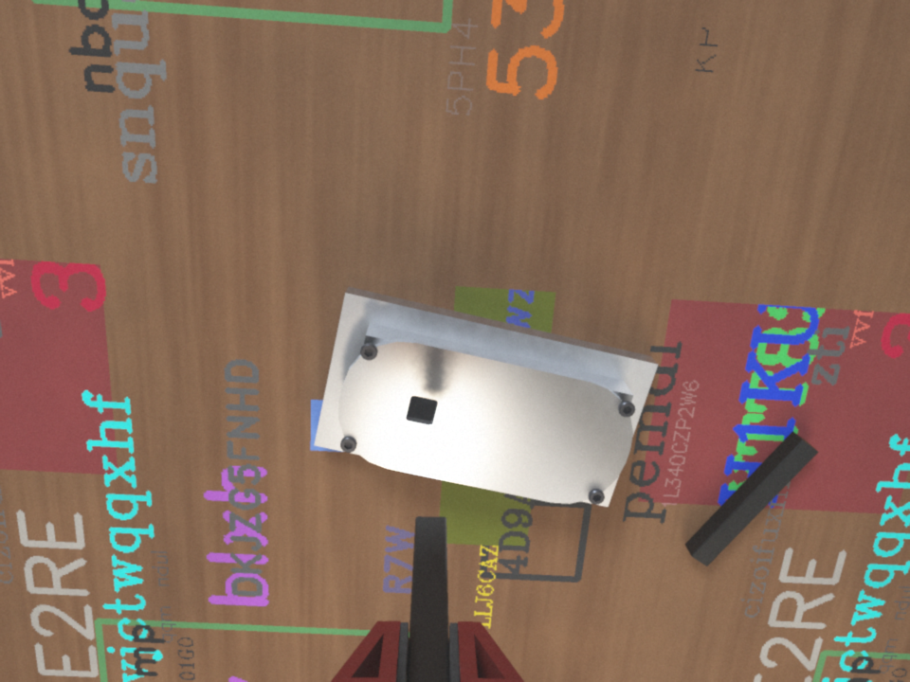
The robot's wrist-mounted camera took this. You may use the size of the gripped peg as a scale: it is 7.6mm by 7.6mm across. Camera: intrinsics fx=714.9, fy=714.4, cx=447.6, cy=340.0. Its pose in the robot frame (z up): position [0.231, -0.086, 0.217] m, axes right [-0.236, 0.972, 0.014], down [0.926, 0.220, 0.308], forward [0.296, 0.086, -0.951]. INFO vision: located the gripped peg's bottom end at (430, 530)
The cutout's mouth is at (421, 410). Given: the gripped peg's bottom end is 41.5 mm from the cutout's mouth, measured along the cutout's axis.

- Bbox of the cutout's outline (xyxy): [405, 395, 438, 425]
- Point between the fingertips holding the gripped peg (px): (428, 651)
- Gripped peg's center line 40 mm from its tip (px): (428, 646)
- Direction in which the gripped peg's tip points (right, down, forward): [-0.01, -0.31, 0.95]
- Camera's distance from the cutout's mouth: 21.2 cm
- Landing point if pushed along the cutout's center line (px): (432, 452)
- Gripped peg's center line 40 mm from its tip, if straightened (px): (428, 646)

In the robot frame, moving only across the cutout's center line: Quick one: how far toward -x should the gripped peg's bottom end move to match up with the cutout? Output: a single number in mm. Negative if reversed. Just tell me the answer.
13

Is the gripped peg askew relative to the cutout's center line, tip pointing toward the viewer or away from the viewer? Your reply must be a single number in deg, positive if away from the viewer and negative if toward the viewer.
0.0

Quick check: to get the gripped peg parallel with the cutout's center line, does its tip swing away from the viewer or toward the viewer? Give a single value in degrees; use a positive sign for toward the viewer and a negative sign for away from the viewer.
0.0

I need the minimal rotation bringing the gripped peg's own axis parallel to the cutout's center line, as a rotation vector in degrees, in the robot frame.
[0, 0, 0]

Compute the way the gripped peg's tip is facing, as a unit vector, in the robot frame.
[0.00, 0.00, -1.00]

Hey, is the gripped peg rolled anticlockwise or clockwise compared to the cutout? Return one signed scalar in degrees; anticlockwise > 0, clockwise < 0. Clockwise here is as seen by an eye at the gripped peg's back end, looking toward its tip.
12.4

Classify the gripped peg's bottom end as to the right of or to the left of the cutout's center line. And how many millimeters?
Right, 3 mm

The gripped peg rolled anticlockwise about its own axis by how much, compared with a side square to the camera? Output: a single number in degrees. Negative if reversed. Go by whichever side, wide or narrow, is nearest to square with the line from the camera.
0.0

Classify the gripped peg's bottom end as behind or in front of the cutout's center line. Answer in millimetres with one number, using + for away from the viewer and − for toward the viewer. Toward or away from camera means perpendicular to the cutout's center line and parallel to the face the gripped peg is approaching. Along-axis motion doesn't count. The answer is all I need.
14

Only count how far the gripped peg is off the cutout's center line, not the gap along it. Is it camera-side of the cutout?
No.
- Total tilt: 0.1 degrees
